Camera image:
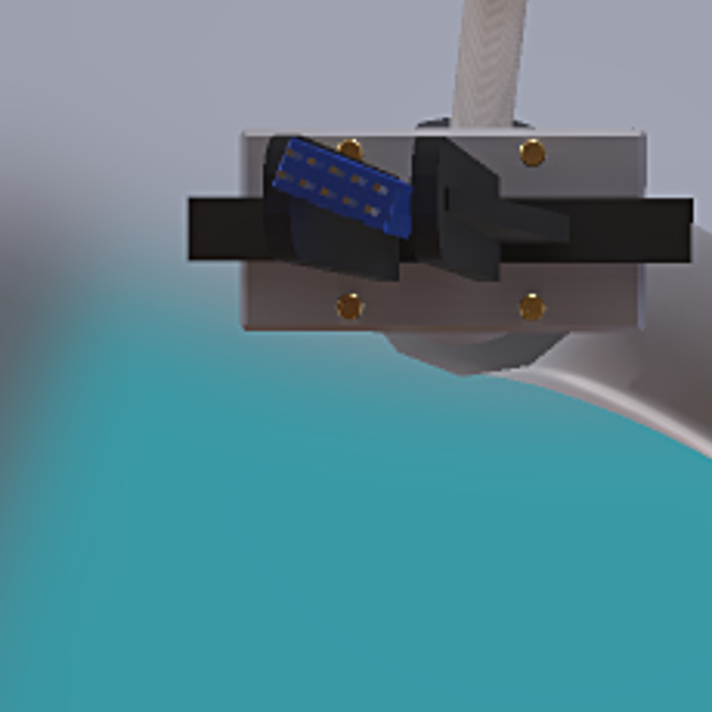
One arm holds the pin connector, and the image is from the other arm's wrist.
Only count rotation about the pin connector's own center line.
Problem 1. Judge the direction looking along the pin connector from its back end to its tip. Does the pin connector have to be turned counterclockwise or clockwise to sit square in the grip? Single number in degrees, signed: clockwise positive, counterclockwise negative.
21.5

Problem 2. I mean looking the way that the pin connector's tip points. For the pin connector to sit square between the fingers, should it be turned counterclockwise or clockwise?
Clockwise
